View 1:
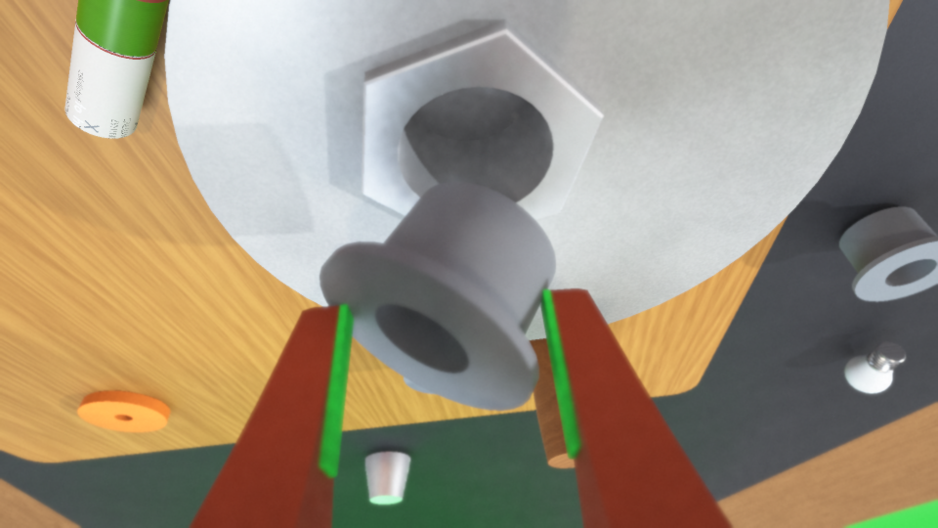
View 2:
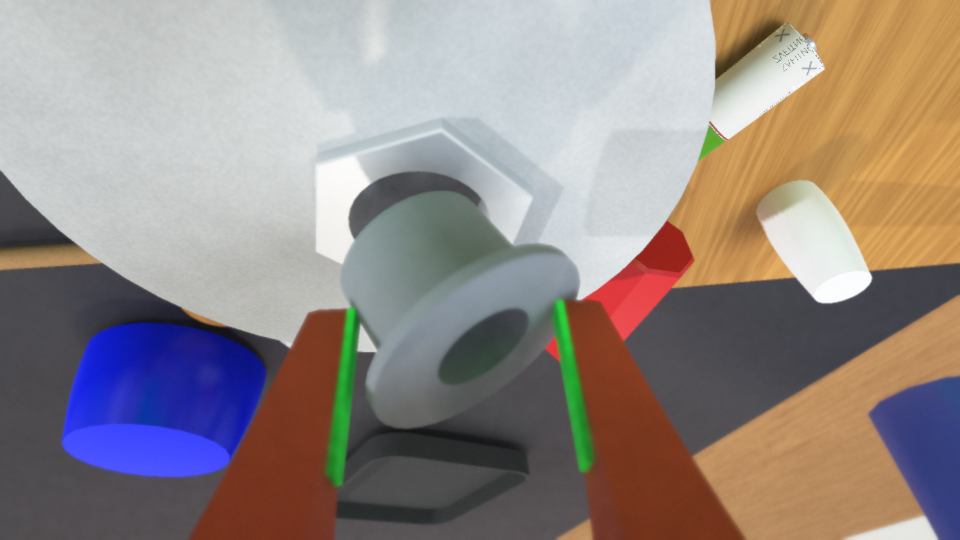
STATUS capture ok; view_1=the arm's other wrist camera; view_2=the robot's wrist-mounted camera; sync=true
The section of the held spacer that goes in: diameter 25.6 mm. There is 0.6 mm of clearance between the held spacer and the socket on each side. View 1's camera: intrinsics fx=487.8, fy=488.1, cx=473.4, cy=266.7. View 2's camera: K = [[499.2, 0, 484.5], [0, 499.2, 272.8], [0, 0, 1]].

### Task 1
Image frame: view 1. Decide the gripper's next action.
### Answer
Tilt the held spacer's back end 30° to the right, pivoting on its leading end. Move the held spacer 7 mm toward the viewer. Then push it straight in.
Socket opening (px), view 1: (475, 158)
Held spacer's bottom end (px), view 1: (483, 244)
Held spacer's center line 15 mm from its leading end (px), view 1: (439, 312)
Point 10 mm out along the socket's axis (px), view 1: (480, 197)
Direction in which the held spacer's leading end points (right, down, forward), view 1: [0.45, -0.70, 0.55]
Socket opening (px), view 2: (420, 226)
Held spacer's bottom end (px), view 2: (415, 256)
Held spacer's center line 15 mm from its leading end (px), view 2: (464, 321)
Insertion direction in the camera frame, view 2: [-0.06, -0.77, 0.63]
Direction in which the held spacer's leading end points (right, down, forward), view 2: [-0.56, -0.65, 0.51]
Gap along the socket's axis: 14 mm
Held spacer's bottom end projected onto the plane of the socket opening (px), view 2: (417, 199)
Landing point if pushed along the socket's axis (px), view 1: (477, 188)

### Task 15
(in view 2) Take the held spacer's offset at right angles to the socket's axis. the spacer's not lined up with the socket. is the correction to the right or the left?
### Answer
to the right

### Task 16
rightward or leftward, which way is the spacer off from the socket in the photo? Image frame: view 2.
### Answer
leftward

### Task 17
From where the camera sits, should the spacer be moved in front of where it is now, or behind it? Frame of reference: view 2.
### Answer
behind
